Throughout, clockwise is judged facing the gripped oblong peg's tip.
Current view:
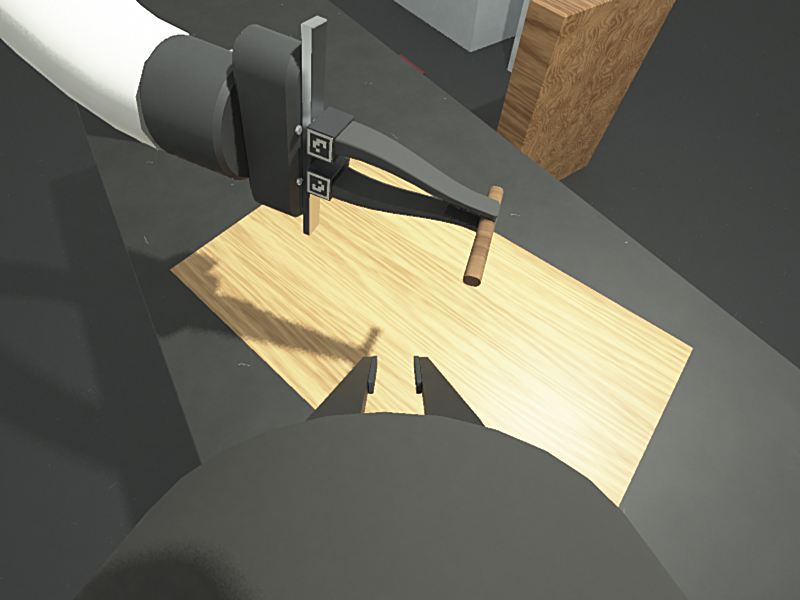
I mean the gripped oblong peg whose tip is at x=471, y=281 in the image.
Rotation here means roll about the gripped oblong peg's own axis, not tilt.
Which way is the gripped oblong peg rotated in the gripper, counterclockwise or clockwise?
Counterclockwise

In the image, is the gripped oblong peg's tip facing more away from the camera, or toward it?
Toward
